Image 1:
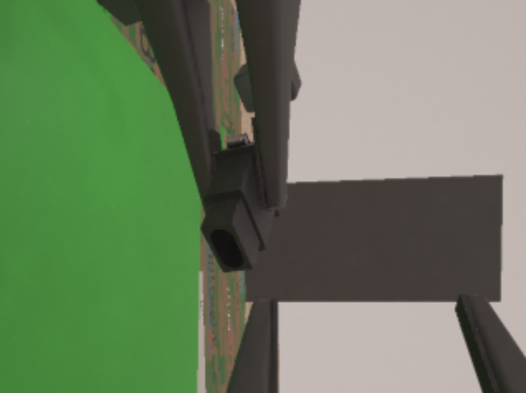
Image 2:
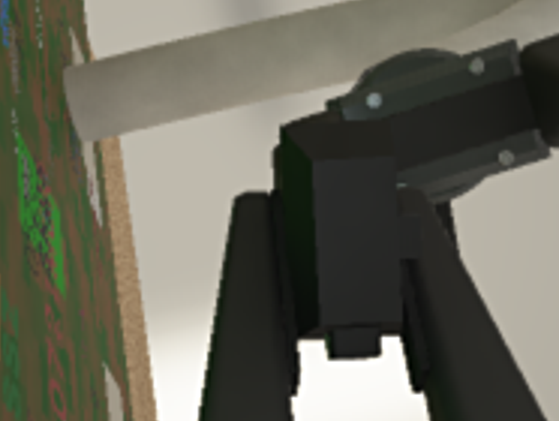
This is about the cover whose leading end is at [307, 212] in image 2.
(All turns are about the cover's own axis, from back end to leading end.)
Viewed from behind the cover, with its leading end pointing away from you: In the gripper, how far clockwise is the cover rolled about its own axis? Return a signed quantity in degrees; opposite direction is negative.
-2
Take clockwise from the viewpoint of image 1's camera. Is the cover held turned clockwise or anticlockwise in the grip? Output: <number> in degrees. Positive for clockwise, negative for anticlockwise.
2
